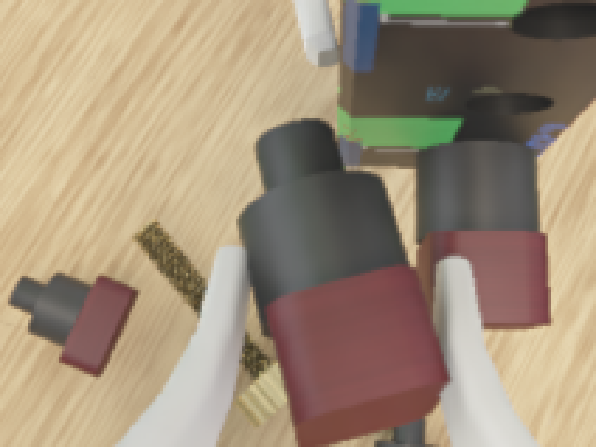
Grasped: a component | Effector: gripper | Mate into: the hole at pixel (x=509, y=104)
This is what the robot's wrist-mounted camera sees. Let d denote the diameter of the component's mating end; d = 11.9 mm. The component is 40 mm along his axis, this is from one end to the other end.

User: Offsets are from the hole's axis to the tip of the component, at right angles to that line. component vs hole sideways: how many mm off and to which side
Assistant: 30.8 mm, left
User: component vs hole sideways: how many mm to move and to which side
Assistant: 30.8 mm, right
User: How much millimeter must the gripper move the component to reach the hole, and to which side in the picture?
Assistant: 30.8 mm to the right
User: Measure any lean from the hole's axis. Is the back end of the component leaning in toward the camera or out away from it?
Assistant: toward
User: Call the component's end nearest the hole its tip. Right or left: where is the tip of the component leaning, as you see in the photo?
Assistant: left
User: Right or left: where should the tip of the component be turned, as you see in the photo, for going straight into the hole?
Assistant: right
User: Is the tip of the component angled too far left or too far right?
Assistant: Too far left
